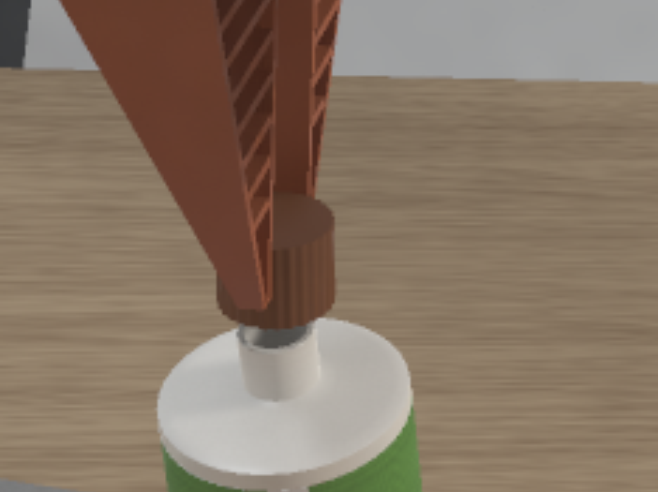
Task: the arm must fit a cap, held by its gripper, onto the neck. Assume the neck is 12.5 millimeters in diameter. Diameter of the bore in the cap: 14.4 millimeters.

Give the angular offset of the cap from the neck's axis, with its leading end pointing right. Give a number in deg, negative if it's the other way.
-5
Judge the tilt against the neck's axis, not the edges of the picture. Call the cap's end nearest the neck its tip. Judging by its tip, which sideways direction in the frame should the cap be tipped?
Right
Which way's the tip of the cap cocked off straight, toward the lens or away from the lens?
Toward
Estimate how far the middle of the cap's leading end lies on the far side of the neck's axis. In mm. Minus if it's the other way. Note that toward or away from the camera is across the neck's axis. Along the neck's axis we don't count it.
0
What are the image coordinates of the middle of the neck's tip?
(275, 328)
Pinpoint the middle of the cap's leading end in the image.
(276, 298)
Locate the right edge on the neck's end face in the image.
(314, 323)
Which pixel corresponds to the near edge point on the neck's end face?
(278, 352)
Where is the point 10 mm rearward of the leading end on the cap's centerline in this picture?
(275, 242)
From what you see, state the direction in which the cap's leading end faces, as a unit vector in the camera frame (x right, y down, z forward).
[0.00, 0.95, 0.31]
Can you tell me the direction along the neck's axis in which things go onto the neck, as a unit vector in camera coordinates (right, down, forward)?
[0.08, 0.92, 0.38]
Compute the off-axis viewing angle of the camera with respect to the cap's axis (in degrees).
59°
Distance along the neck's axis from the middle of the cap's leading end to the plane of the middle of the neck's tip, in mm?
6 mm
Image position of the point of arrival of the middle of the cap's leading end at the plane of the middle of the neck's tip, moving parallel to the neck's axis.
(280, 329)
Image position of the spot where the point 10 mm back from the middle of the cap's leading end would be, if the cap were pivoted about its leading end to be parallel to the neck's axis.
(269, 245)
